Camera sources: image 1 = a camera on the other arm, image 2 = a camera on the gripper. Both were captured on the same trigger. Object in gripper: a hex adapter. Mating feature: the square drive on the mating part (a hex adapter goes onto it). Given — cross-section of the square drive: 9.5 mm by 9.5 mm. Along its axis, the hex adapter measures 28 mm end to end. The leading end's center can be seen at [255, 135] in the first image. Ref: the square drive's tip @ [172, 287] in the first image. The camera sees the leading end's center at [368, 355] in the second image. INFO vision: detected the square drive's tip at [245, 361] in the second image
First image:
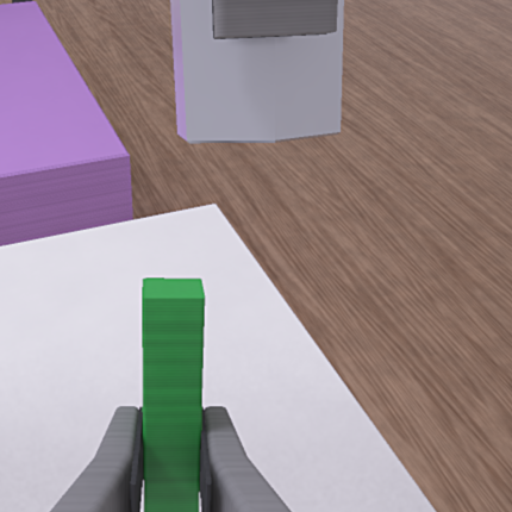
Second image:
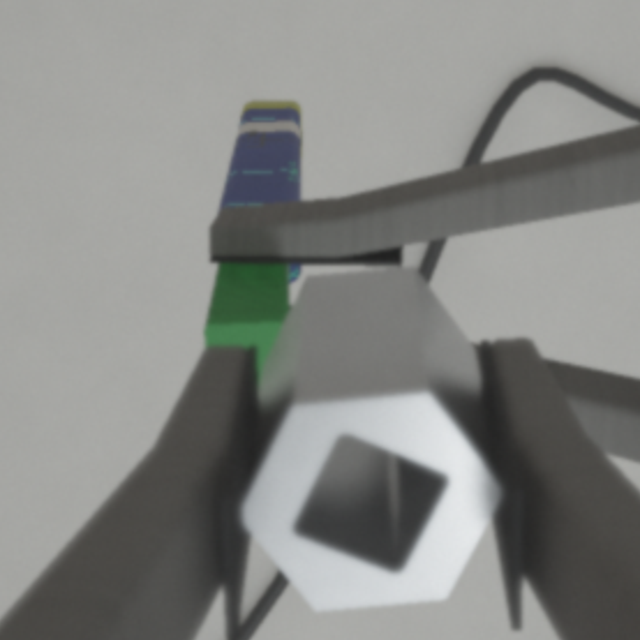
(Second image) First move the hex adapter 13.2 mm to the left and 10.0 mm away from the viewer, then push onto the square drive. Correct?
Not yet. Swing the hex adapter's rear end 2° to the right and 4° toward the viewer, pivoting on its leading end. Turn it 26° anticlockwise, as seen from its rear end. Then make that move, and push it straight on.
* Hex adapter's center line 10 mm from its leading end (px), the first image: [253, 48]
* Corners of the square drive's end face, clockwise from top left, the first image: [142, 277], [201, 277], [205, 298], [141, 298]
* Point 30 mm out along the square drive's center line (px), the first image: [174, 82]
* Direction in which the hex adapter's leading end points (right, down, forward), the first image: [0.04, 0.94, 0.34]
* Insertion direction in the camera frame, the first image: [-0.02, 0.93, 0.38]
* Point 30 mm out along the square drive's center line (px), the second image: [232, 475]
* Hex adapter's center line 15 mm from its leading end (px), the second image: [369, 426]
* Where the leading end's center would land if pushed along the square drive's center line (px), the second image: [358, 279]
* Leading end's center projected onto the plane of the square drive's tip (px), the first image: [245, 320]
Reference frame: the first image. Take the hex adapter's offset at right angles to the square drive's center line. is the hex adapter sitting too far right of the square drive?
yes
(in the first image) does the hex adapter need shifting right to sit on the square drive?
no
